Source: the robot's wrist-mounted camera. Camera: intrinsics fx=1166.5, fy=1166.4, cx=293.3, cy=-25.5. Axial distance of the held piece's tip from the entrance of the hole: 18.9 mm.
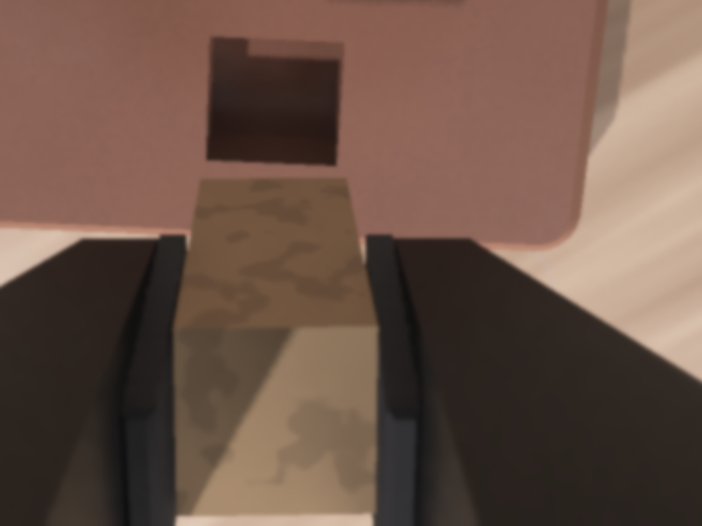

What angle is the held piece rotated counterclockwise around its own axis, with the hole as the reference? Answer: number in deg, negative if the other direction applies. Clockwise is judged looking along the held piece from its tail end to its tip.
3
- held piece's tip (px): [273, 247]
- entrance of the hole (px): [274, 102]

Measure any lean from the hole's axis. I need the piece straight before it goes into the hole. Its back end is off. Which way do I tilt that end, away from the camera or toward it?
Away from the camera.

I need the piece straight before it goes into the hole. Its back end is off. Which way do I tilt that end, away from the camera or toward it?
Away from the camera.

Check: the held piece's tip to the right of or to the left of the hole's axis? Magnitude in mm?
right, 0.5 mm

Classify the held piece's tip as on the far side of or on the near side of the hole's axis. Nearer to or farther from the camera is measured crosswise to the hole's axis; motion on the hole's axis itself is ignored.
far side

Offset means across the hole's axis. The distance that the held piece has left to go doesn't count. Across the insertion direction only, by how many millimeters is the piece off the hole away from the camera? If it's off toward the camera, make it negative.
+7.2 mm
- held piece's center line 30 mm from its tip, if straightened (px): [266, 458]
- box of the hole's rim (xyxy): [205, 36, 344, 166]

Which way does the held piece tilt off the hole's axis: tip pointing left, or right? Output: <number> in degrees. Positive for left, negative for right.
1

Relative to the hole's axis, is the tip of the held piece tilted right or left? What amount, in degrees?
left, 1°
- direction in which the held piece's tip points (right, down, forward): [-0.02, -0.15, 0.99]
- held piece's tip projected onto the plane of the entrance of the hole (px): [276, 163]
